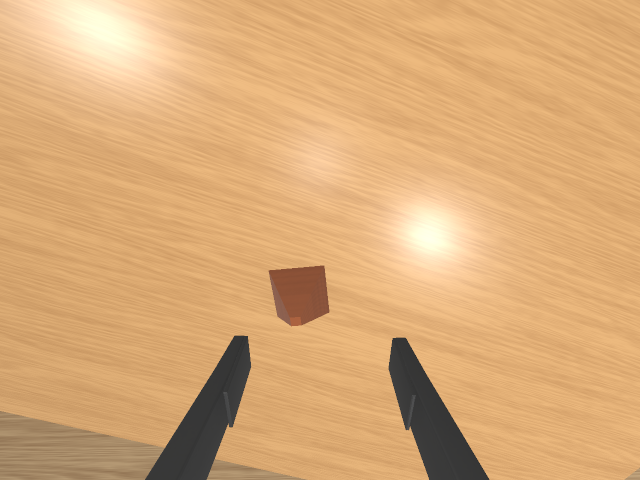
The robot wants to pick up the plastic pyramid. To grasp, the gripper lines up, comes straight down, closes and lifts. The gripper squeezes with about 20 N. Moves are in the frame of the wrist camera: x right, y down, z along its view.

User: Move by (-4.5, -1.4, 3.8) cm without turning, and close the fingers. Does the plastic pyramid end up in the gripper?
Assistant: No.
